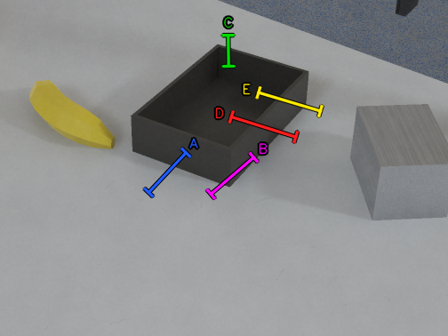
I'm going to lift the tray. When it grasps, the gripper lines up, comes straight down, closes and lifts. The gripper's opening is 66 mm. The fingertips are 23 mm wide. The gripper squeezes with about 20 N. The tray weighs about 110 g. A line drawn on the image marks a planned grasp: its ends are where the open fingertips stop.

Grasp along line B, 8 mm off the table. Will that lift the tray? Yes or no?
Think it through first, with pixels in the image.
Open fingertips: (210, 194) and (253, 157)
Way in: a finger hits the tray at (253, 128).
Answer: No
